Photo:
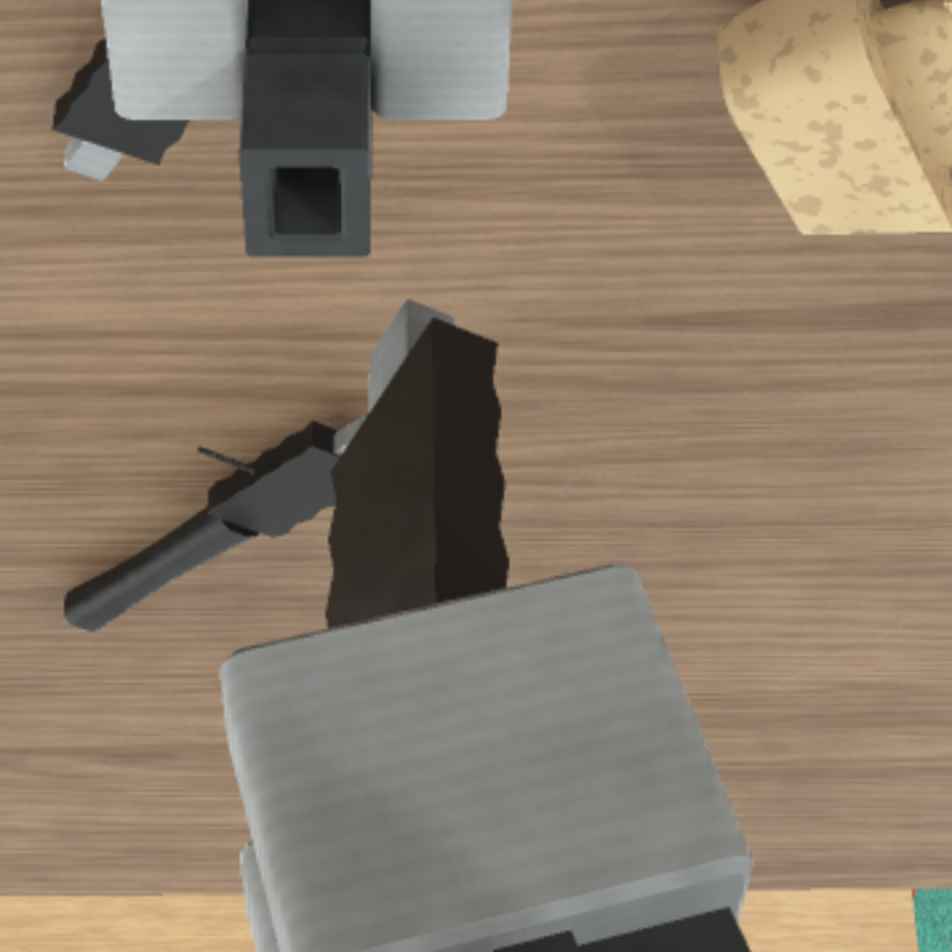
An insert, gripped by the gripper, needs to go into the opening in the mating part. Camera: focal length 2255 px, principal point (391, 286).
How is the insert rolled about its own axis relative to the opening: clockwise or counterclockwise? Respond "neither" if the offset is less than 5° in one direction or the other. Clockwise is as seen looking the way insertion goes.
clockwise
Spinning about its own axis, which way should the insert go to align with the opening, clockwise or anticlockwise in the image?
It should go anticlockwise.
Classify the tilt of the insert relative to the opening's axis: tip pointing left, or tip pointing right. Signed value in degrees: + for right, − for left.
0.5
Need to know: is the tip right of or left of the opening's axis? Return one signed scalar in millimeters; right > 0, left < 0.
6.0
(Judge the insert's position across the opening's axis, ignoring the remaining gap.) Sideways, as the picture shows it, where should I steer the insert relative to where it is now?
Further left
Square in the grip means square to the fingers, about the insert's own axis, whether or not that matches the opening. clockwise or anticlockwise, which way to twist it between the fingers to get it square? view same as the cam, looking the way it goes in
anticlockwise
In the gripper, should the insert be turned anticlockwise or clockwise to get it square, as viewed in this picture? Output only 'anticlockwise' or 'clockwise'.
anticlockwise
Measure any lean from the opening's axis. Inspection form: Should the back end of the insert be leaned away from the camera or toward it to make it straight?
The back end should be leaned 11.1° away from the camera.
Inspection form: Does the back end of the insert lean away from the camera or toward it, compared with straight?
The back end leans 11.1° toward the camera.
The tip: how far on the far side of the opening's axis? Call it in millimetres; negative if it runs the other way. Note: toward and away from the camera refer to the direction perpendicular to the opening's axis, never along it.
10.1
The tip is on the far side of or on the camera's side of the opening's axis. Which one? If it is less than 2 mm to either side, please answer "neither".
far side
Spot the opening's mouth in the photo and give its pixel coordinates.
(306, 205)
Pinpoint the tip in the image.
(412, 335)
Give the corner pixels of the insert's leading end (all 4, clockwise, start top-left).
(406, 296), (456, 316), (417, 373), (369, 354)
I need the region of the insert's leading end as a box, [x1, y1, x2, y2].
[369, 296, 456, 373]
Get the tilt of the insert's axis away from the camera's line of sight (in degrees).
39.1
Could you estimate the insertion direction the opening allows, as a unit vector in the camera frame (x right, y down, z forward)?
[0.00, -0.75, 0.66]
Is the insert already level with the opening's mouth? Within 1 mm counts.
yes
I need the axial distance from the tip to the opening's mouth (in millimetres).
0.7
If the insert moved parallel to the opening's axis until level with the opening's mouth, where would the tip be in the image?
(412, 326)
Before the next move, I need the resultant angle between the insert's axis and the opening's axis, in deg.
11.1
